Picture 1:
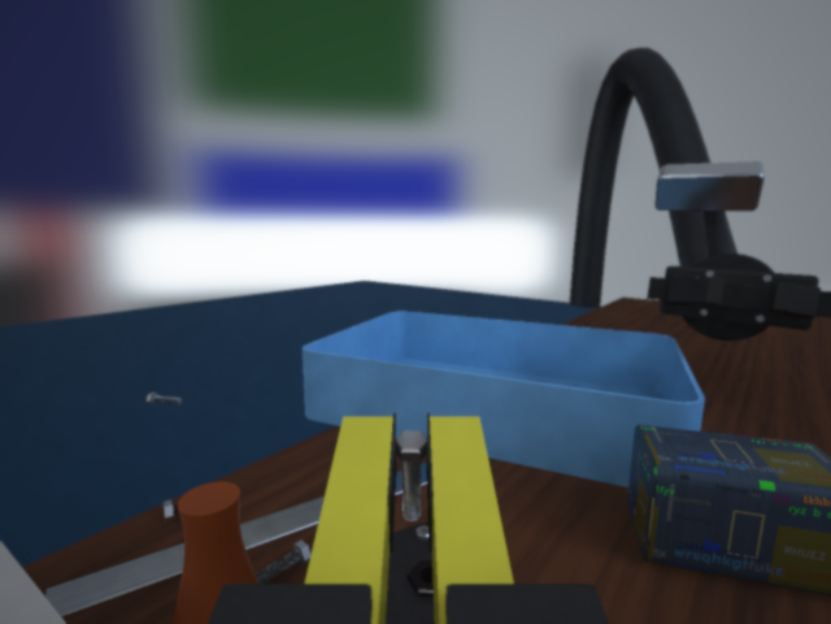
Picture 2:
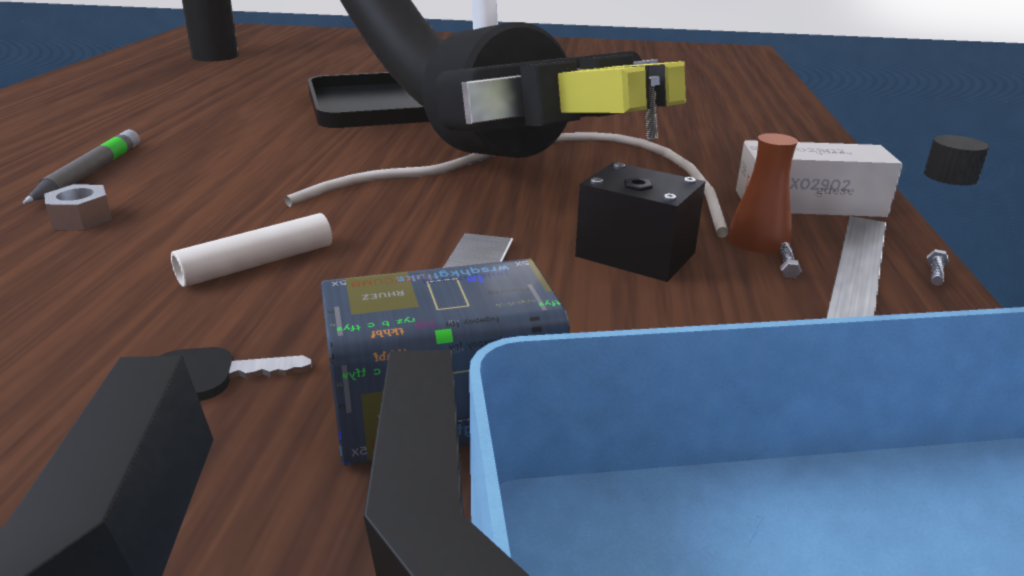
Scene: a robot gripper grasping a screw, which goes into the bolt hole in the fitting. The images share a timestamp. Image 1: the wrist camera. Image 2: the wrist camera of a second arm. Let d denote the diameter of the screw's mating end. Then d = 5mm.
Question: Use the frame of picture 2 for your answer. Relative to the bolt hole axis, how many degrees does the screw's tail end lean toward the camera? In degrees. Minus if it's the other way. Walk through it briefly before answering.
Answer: If it were straight, the screw would be seen about 73° from end-on
It's seen about 83° from end-on
Its tail end leans 83 - 73 = 10° away from the camera, so its bottom points toward the camera
Answer: -10
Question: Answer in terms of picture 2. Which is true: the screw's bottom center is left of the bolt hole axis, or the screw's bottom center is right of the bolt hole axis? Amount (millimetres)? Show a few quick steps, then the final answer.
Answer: Bottom at [652, 138], bolt hole at [638, 182]
Gap along the axis ≈ 18.8 mm
Pushed straight in, it lands at [647, 179]
Its miss has a component of 9.0 px right
Scale that way ≈ 2.31 px/mm
Offset = 9.0 / 2.31 = 3.9 mm
Answer: right, 3.9 mm
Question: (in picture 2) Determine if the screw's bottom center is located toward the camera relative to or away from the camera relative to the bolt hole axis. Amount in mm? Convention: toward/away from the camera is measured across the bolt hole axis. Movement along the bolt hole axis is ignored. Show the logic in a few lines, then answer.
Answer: Picture 2: bottom at [652, 138], bolt hole at [638, 182]
Picture 1: bottom at [411, 514], bolt hole at [431, 574]
Let g be the gap along the axis, d the offset away from picture 2's camera, and s the offset to the right in picture 2
s ≈ 3.9 mm
In picture 2 it looks 19.0 mm out along the axis: 0.94 g + 0.35 d = 19.0
In picture 1 it looks 13.9 mm out along the axis: 0.75 g - 0.51 d + 0.42 s = 13.9
Solving: g = 18.8 mm, d = 3.7 mm
Answer: away, 3.7 mm
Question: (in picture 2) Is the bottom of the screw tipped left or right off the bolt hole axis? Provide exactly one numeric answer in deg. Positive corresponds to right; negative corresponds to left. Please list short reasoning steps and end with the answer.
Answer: Bottom at [652, 138]
10 mm back along its center line: [651, 114]
If it were straight, that would be at [654, 115]
The difference has a component of 3.7 px left
At about 2.4 px/mm, that's 3.7 / 2.4 = 1.5 mm
Its tail end leans asin(1.5 / 10) = 9° that way, so its bottom points right
Answer: +9
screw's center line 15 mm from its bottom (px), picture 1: [411, 472]
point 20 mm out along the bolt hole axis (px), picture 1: [431, 510]
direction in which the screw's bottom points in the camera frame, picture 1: [0.00, 0.91, 0.42]
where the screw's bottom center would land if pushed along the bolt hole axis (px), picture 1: [411, 575]
